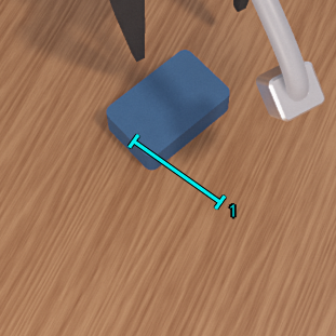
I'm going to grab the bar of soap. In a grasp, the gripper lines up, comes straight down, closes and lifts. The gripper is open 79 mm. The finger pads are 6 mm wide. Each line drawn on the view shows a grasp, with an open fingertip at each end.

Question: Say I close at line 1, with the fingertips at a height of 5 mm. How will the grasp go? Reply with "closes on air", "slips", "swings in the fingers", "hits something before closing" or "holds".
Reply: hits something before closing
